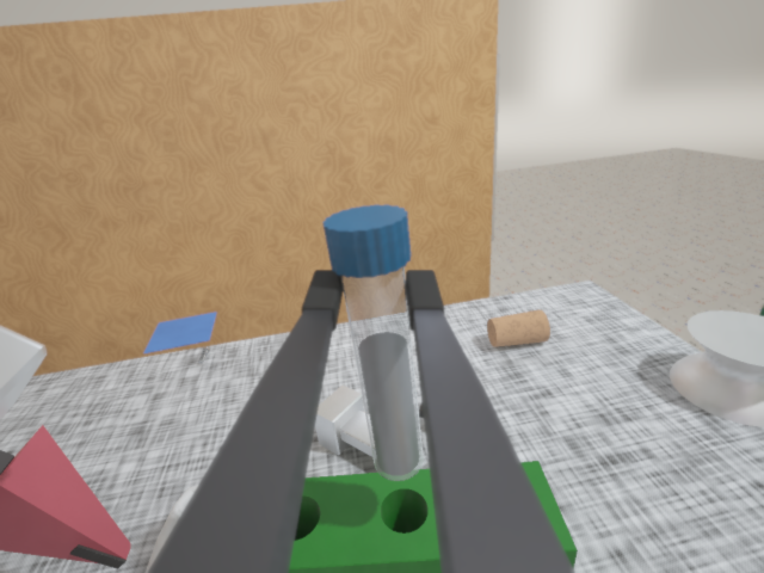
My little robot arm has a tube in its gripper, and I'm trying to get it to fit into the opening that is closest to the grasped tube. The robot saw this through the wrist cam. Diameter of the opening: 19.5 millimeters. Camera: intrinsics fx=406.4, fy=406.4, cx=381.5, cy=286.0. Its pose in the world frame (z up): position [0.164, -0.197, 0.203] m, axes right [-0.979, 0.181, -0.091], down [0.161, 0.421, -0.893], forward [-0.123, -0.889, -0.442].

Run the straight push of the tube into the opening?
Yes. It's lined up and straight, so guide it straight in.

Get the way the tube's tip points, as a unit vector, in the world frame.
[-0.02, 0.00, -1.00]

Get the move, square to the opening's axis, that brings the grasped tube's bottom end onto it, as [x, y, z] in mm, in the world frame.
[-0.1, 0.0, 0.0]

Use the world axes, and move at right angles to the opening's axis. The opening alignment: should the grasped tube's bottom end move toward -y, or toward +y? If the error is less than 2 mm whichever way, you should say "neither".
neither
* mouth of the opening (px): (404, 509)
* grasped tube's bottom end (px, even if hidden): (398, 461)
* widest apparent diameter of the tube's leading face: 44 px
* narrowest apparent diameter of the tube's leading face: 37 px
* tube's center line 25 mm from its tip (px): (391, 411)
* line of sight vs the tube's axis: 40.4 deg
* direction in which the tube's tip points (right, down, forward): [0.12, 0.89, 0.44]
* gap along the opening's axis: 28 mm
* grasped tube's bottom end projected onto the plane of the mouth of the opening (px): (403, 509)
